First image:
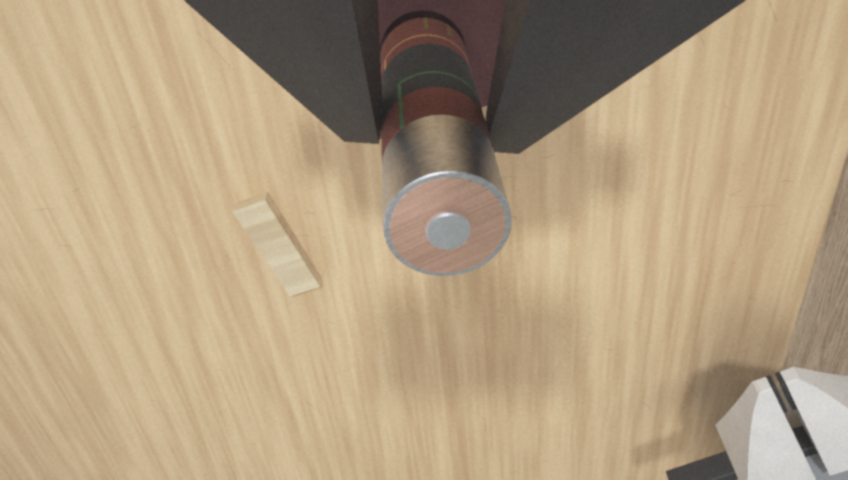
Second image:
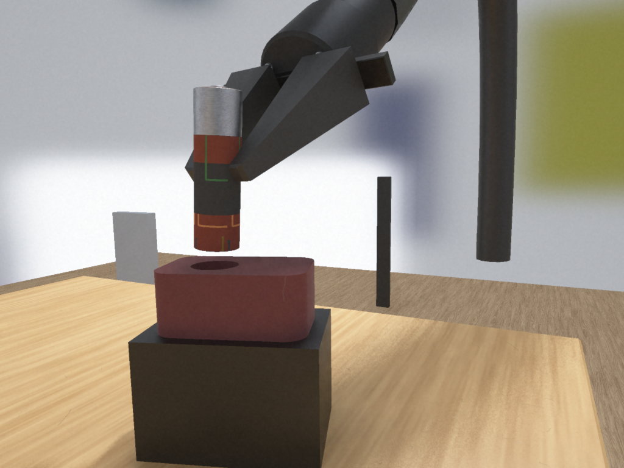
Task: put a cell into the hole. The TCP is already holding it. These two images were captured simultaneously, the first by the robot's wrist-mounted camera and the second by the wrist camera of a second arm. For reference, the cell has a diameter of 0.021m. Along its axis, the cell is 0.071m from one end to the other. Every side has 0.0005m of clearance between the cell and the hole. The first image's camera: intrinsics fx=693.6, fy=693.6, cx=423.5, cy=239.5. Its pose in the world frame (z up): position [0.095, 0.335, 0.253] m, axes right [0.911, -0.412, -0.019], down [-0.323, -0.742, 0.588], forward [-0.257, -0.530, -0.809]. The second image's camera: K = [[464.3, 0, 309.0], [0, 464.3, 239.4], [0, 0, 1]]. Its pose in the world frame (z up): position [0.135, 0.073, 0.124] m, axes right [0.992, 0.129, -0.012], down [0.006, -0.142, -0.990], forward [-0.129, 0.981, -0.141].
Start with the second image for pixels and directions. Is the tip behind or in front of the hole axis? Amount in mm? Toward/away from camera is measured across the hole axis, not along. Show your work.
The second image: tip at (216, 247), hole at (214, 265)
The first image: tip at (423, 60), hole at (422, 53)
Let g be the gap along the axis, d the offset away from the second image's camera, and s the offset to the right in the second image
s ≈ 1.2 mm
In the second image it looks 8.1 mm out along the axis: 0.98 g + 0.19 d = 8.1
In the first image it looks 0.1 mm across the axis (right is positive): -0.73 d + 0.69 s = 0.1
Solving: g = 8.1 mm, d = 1.0 mm
So: Behind, 1.0 mm
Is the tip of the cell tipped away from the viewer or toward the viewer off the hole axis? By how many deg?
Away, 4°
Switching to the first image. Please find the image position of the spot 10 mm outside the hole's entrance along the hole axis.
(422, 69)
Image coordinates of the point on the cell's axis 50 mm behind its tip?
(438, 165)
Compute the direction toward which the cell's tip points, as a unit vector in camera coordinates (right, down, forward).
[-0.06, -0.60, 0.80]
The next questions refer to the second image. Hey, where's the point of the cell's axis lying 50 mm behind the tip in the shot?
(217, 136)
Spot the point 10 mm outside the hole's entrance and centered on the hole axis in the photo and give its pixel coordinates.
(214, 243)
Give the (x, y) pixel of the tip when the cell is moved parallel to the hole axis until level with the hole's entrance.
(217, 264)
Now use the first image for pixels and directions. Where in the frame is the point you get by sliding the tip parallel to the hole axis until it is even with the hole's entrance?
(423, 48)
